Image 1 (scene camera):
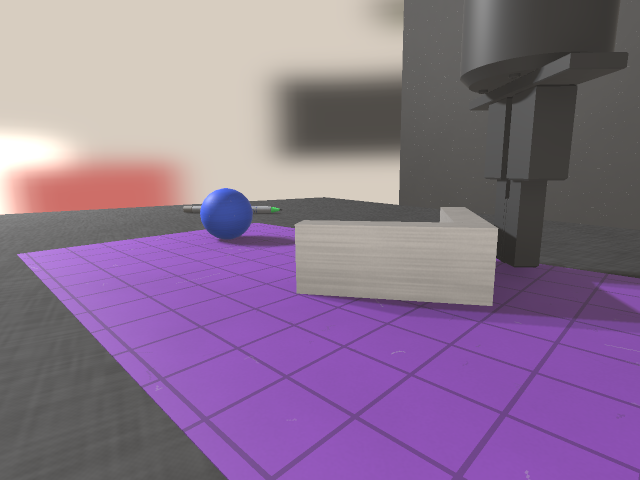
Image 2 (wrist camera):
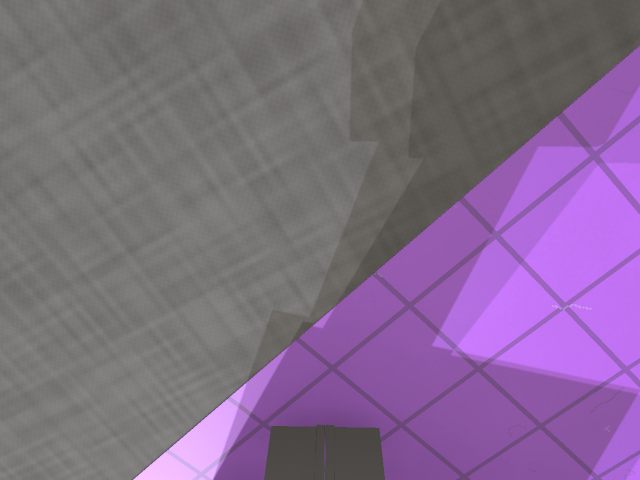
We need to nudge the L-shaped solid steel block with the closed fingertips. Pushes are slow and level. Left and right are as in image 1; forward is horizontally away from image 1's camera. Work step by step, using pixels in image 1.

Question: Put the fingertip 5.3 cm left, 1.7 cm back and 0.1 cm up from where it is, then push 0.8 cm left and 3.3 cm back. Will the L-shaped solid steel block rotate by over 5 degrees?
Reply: Center of mass: (425, 251)
Path: (427, 269) to (431, 290)
Looking along the push, its line passes 0.2 cm left of the center of mass.
That leaves almost no lever to turn it.
Answer: No
